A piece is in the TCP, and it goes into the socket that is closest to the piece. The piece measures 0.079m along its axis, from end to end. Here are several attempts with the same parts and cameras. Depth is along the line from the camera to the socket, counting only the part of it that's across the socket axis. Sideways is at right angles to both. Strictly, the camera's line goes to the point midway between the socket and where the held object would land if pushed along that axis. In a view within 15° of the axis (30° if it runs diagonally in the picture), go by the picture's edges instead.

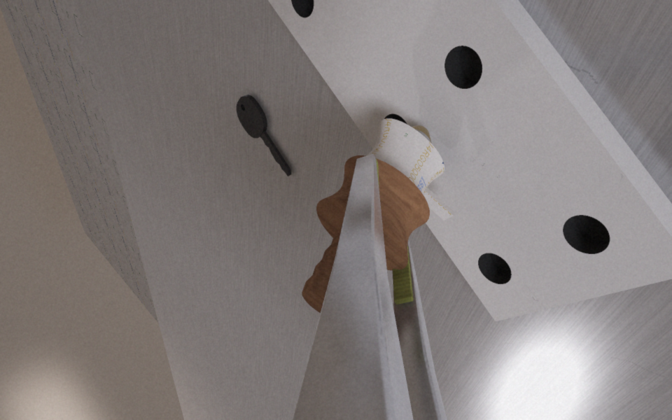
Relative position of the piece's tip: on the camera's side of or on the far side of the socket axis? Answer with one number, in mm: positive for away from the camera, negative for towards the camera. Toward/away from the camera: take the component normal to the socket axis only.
-13.1
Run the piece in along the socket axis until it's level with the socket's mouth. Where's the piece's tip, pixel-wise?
(424, 130)
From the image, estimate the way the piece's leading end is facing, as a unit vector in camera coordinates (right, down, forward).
[0.44, -0.69, 0.57]

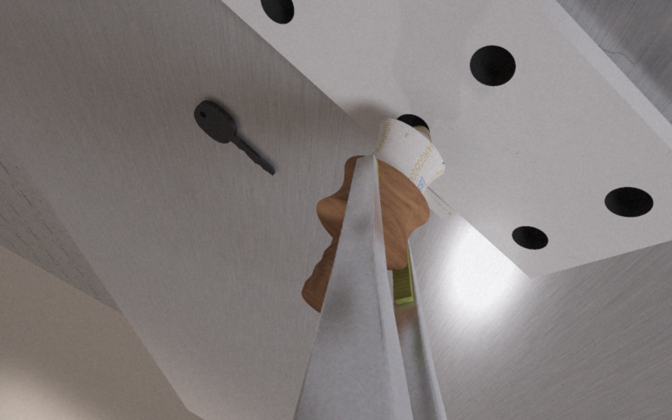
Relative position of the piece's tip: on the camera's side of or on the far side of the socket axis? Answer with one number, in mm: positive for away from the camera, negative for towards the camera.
-2.8
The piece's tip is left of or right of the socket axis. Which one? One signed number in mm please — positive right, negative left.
+3.5
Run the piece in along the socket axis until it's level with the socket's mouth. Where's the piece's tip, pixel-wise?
(423, 129)
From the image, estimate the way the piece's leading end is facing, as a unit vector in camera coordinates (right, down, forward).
[0.45, -0.69, 0.57]

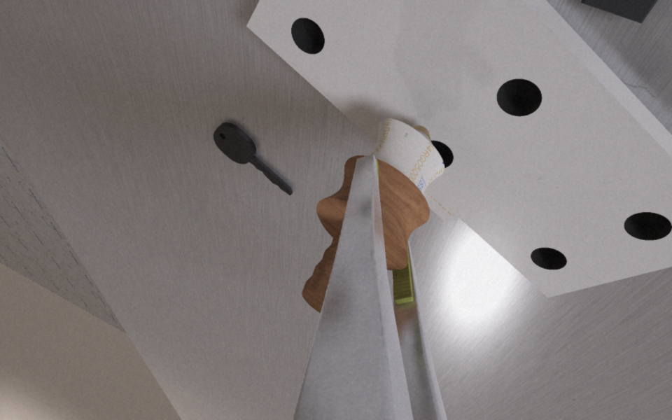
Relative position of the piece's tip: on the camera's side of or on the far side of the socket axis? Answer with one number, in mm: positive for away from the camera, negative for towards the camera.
-10.2
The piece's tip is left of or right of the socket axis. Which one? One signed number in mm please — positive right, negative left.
-9.2
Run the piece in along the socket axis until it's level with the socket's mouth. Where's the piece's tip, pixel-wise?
(424, 126)
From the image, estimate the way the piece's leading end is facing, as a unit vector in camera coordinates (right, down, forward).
[0.44, -0.69, 0.57]

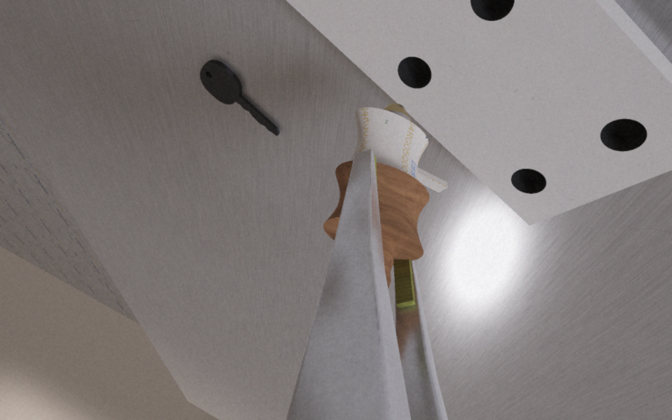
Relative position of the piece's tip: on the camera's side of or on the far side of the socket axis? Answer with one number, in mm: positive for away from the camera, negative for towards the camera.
-0.7
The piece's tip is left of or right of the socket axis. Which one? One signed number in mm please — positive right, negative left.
+1.7
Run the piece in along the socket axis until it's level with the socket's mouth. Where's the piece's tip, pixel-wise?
(418, 74)
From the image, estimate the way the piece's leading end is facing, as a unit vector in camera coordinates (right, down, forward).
[0.19, -0.87, 0.47]

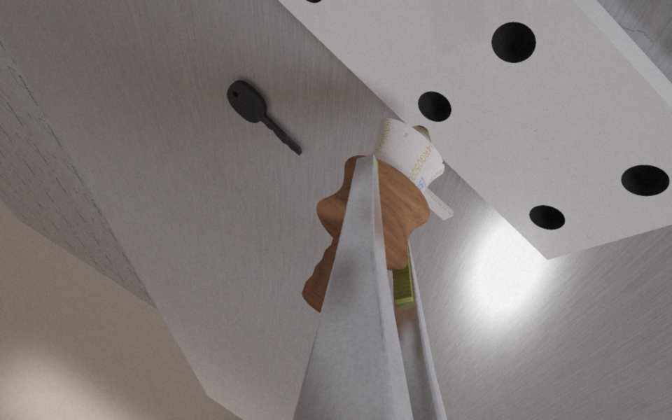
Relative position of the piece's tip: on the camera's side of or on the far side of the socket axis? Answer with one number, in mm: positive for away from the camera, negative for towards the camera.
-1.2
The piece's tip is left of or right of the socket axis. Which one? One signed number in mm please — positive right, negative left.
+1.3
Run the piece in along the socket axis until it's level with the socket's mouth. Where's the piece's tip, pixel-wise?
(438, 106)
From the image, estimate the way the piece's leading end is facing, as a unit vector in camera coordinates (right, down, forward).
[0.44, -0.69, 0.57]

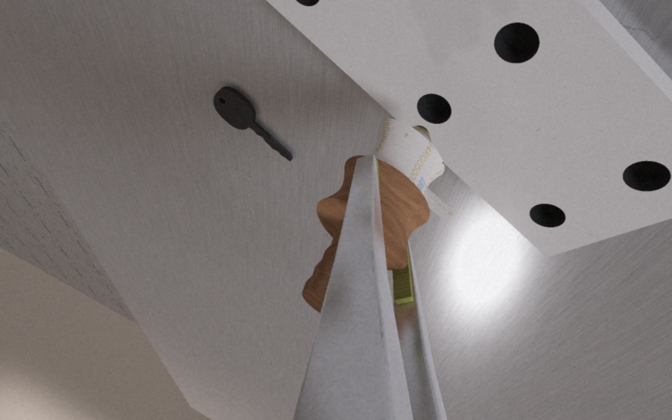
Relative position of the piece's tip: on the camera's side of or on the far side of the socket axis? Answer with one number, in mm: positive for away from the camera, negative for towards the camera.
0.0
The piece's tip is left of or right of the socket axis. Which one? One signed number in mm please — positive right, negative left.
0.0
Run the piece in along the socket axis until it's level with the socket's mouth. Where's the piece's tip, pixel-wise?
(433, 109)
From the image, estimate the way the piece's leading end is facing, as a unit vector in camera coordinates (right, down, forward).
[0.44, -0.69, 0.57]

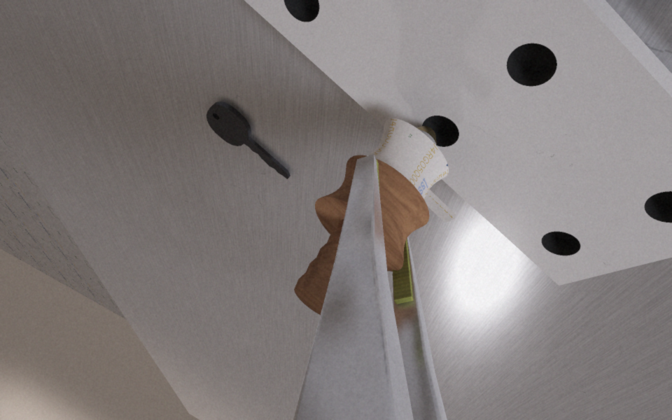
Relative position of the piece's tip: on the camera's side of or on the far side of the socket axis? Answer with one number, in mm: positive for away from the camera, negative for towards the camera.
+2.8
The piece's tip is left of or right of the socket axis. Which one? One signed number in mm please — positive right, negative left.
-4.0
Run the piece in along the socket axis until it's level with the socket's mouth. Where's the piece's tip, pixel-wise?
(427, 131)
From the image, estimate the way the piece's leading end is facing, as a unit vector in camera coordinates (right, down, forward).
[0.50, -0.68, 0.53]

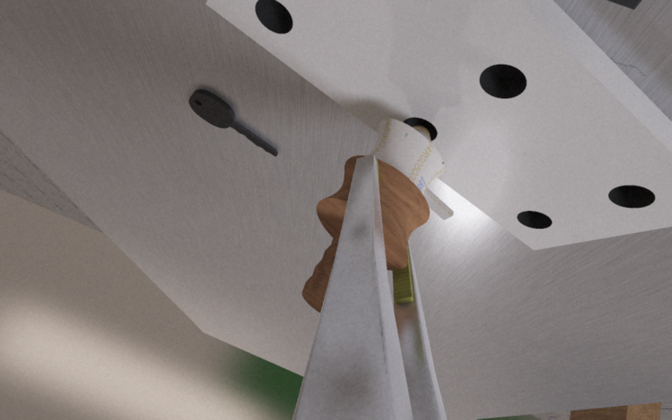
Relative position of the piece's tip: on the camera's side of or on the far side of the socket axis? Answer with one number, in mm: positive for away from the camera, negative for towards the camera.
-2.6
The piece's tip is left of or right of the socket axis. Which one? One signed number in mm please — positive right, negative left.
+0.7
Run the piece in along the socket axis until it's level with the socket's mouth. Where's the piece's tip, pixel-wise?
(422, 126)
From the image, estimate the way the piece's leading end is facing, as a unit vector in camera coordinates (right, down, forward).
[0.44, -0.69, 0.57]
